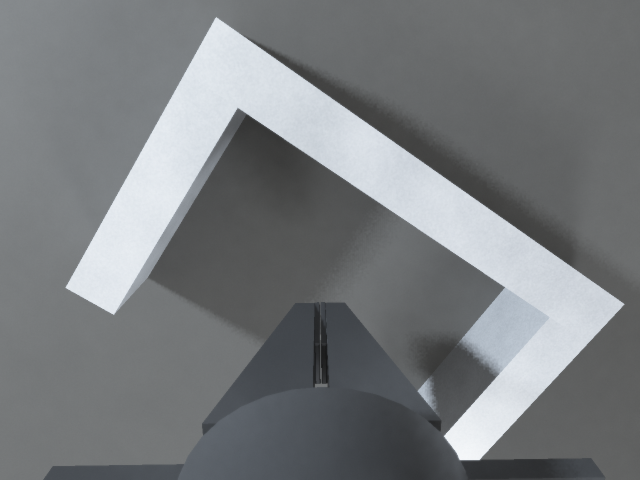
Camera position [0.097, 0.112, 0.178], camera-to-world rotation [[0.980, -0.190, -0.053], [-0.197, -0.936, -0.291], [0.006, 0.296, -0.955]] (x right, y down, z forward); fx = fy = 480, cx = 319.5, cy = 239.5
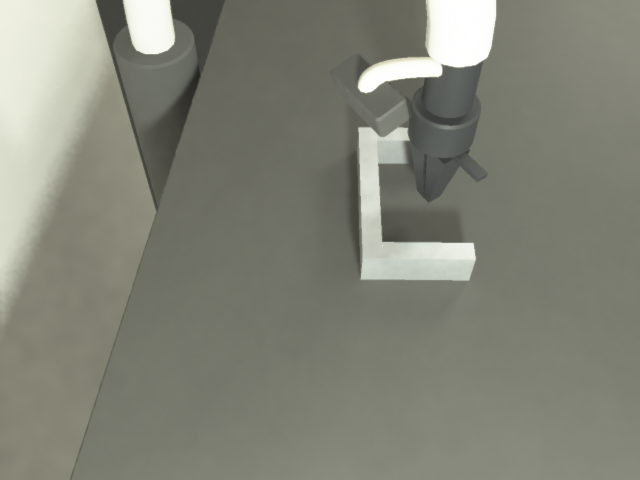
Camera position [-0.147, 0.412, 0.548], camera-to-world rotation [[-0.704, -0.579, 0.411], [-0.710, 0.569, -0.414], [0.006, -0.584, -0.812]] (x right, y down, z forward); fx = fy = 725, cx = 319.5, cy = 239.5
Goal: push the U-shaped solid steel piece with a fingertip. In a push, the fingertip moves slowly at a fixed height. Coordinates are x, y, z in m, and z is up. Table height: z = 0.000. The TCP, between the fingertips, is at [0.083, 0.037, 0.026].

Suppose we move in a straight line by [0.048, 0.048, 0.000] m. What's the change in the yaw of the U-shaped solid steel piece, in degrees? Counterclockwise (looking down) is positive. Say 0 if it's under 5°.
0
